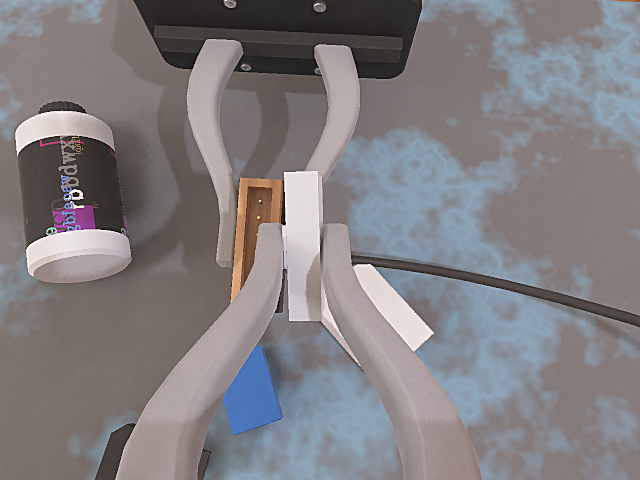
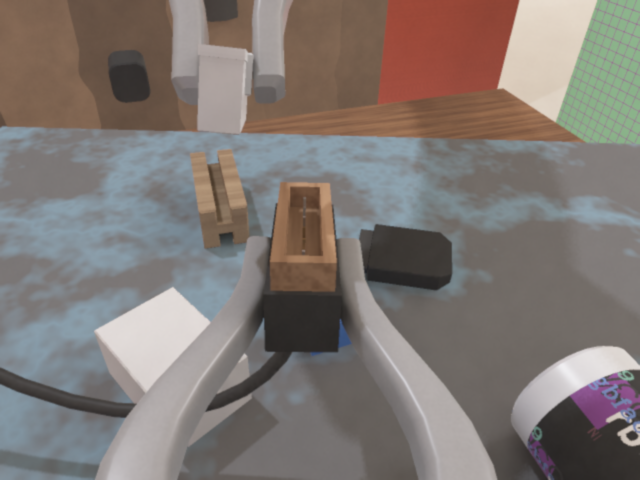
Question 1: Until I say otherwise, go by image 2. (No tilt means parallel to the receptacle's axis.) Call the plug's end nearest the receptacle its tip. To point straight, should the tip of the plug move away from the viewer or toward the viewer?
away
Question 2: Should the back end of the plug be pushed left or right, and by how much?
Left, 5°
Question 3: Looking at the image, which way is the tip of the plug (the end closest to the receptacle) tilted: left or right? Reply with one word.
left
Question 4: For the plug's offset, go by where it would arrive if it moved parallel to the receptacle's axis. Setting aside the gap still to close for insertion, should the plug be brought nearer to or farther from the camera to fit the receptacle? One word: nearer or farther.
nearer
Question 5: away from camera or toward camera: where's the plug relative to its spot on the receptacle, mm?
away from camera, 3.1 mm
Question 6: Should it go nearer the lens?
Yes
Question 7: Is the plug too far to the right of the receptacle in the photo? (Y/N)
N
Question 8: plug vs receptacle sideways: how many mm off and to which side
19.1 mm, left
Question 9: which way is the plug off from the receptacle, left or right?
left
